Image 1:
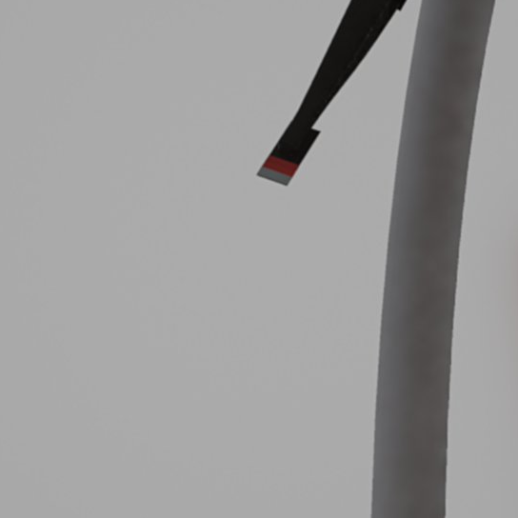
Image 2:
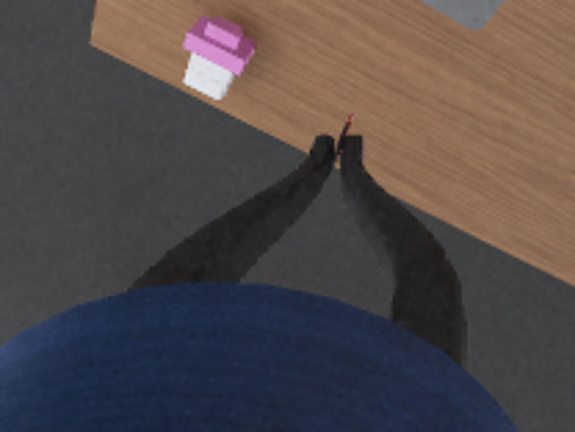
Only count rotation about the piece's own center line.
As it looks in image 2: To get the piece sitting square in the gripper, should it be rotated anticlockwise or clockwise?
anticlockwise

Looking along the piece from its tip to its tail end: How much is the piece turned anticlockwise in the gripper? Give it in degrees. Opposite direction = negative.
18.1
